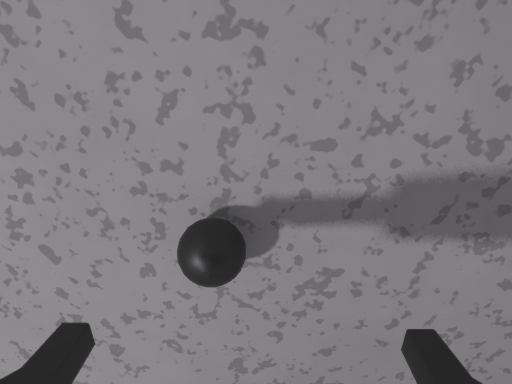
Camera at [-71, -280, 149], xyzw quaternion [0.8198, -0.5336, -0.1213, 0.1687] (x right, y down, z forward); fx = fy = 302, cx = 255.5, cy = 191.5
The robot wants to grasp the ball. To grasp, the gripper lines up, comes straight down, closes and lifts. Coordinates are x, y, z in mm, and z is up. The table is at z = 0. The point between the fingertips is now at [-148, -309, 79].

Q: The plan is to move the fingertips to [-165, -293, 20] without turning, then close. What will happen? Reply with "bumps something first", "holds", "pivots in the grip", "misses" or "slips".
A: holds

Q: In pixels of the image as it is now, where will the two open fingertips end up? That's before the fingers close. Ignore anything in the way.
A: [112, 251] and [307, 254]

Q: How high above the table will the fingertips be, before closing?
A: 20 mm

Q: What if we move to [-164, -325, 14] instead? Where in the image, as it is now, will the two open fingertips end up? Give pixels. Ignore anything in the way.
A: [176, 263] and [359, 266]

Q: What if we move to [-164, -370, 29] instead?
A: [251, 310] and [443, 314]
